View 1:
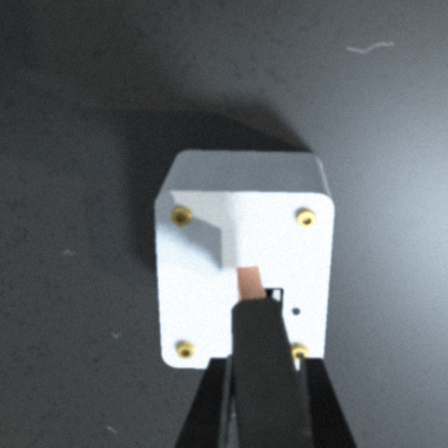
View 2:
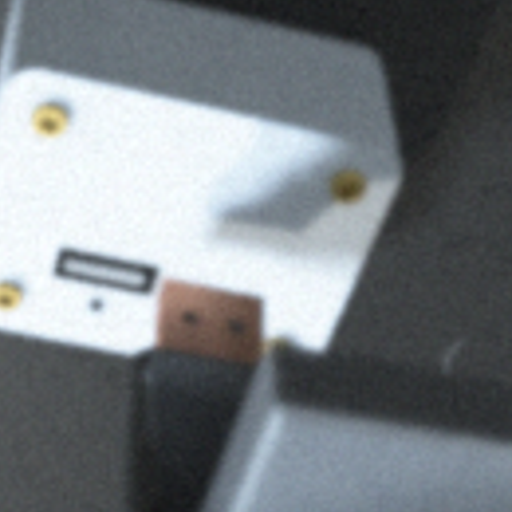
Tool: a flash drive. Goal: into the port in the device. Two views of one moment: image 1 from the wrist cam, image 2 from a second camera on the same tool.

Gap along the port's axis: 7.3 mm
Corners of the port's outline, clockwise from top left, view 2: [59, 244], [162, 265], [151, 297], [50, 276]
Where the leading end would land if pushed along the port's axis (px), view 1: [249, 267]
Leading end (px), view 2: [210, 296]
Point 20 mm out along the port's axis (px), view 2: [101, 386]
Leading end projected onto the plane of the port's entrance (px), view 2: [208, 256]
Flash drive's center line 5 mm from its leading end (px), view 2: [208, 330]
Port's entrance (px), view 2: [106, 271]
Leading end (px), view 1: [247, 290]
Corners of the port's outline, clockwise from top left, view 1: [261, 286], [284, 287], [282, 333], [260, 333]

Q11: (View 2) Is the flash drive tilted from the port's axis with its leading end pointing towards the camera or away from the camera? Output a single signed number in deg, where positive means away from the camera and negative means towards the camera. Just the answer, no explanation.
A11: -8

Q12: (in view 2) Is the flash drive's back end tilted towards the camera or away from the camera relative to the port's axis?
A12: Away

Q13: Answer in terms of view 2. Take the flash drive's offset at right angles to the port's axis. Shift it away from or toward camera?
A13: Away

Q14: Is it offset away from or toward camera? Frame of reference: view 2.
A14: Toward
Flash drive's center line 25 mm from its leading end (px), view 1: [267, 409]
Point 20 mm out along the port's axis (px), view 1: [273, 392]

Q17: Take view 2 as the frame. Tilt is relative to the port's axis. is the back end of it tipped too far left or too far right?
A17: left

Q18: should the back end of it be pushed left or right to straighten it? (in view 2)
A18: right
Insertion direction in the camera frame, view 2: [0.00, -0.71, 0.70]

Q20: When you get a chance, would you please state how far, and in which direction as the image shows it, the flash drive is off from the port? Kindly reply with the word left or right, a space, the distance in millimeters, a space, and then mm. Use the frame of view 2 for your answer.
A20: right 12.2 mm

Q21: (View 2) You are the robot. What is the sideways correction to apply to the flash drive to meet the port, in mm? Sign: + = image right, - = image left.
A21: -12.2 mm
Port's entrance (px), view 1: [272, 310]

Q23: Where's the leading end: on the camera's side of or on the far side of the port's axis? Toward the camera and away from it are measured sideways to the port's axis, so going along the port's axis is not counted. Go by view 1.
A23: Camera's side

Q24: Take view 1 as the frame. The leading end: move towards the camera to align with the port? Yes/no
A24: No

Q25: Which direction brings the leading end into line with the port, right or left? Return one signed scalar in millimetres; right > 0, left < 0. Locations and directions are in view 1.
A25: 5.2
